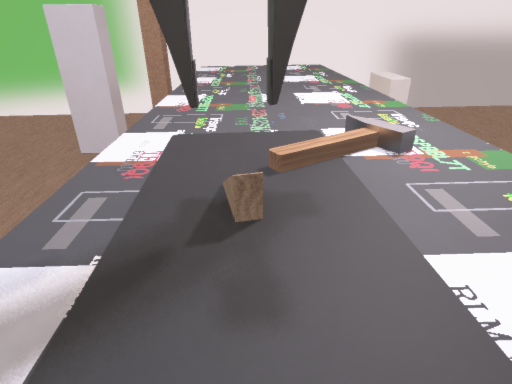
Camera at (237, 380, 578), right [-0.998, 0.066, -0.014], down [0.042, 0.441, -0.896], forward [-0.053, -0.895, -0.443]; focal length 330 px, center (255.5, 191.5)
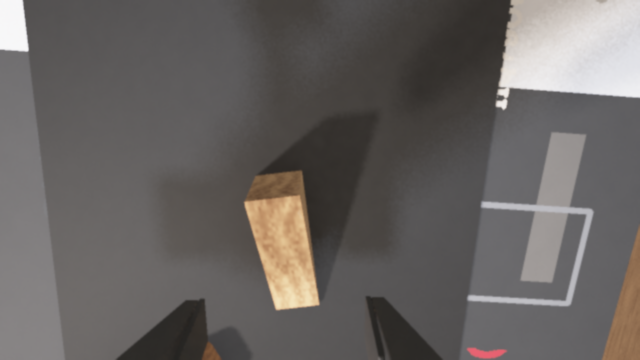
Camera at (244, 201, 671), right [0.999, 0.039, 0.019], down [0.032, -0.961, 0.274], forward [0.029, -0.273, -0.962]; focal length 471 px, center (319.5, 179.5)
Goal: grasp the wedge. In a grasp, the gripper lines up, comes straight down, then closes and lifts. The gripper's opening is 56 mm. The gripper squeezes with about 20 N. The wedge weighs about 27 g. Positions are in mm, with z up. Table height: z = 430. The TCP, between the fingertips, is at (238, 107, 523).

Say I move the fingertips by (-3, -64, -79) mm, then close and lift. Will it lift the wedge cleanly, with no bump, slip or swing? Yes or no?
No
